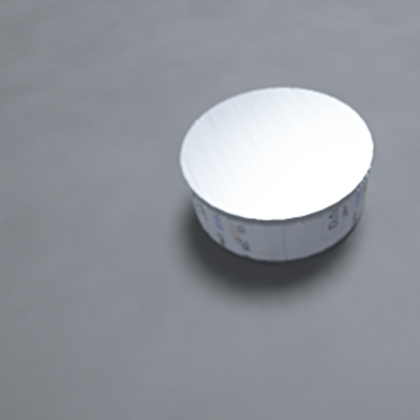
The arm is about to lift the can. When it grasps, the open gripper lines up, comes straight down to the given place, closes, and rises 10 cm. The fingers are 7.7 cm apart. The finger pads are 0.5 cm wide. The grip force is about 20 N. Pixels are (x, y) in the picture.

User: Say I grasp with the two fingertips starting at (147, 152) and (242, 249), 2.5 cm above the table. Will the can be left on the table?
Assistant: Yes
